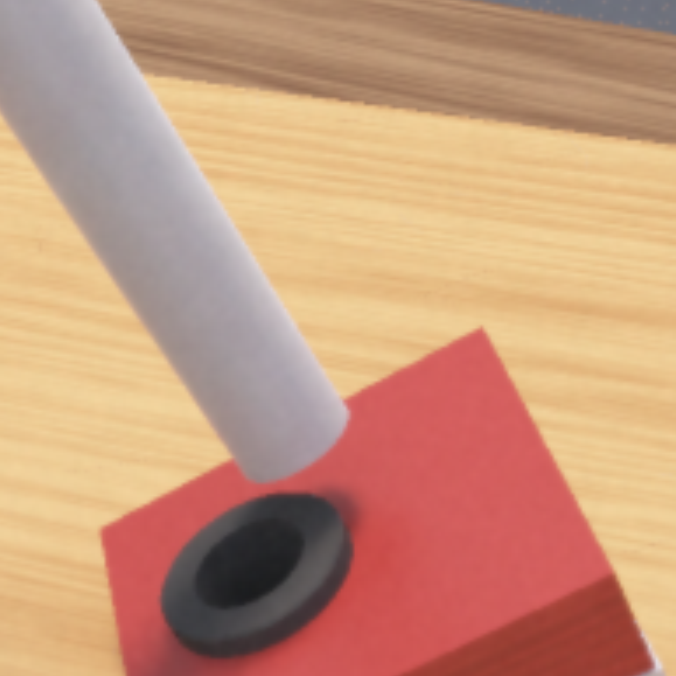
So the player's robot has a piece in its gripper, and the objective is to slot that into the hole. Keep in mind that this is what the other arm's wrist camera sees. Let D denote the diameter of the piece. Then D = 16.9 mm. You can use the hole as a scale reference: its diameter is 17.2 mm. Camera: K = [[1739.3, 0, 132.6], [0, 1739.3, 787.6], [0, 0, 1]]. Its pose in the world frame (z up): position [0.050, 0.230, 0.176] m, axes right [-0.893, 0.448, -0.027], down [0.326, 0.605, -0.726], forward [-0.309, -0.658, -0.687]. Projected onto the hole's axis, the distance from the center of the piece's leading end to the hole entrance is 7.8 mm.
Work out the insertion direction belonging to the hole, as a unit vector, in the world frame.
[-0.43, 0.16, -0.89]

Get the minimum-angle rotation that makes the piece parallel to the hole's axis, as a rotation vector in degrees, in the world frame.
[-6, -1, 3]

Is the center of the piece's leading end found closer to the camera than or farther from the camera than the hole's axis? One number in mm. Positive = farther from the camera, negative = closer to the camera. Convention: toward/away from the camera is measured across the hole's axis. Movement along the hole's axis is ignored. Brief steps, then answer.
Tip at (294, 441), hole at (248, 562)
Gap along the axis ≈ 7.8 mm
Pushed straight in, it lands at (317, 480)
Its miss has a component of 33.5 px farther from the camera
Scale that way ≈ 4.11 px/mm
Offset = 33.5 / 4.11 = 8.2 mm
=> +8.2

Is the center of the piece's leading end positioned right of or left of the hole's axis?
Right

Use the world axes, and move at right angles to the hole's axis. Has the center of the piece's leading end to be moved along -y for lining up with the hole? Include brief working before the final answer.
Move right ≈ -14.2 mm, along [-0.88, 0.17, 0.45]
Move farther from the camera ≈ -8.2 mm, along [-0.22, -0.97, -0.06]
y: -14.2 × 0.17 + -8.2 × -0.97 = 5.5 mm
=> No

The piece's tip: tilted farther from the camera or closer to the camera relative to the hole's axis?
Closer

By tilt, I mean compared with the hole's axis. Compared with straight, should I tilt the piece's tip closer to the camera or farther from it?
Farther from the camera.

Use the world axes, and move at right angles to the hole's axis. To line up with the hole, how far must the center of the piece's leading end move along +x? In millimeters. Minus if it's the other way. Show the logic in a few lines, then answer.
Move right ≈ -14.2 mm, along [-0.88, 0.17, 0.45]
Move farther from the camera ≈ -8.2 mm, along [-0.22, -0.97, -0.06]
x: -14.2 × -0.88 + -8.2 × -0.22 = 14.3 mm
=> +14.3
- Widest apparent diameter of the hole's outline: 123 px
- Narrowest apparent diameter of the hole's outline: 72 px
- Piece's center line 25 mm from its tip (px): (202, 298)
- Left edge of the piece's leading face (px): (244, 475)
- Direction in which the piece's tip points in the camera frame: [0.54, 0.65, 0.54]
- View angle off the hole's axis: 54°
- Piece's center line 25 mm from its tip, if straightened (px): (214, 301)
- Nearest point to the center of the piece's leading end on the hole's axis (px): (223, 524)
